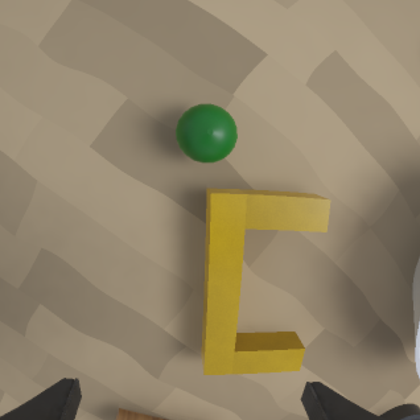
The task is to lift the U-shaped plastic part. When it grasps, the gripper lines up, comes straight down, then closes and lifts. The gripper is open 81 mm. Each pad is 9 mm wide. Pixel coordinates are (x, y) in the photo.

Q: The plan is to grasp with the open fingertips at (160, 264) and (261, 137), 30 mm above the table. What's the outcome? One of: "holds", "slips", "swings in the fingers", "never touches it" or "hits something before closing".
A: never touches it
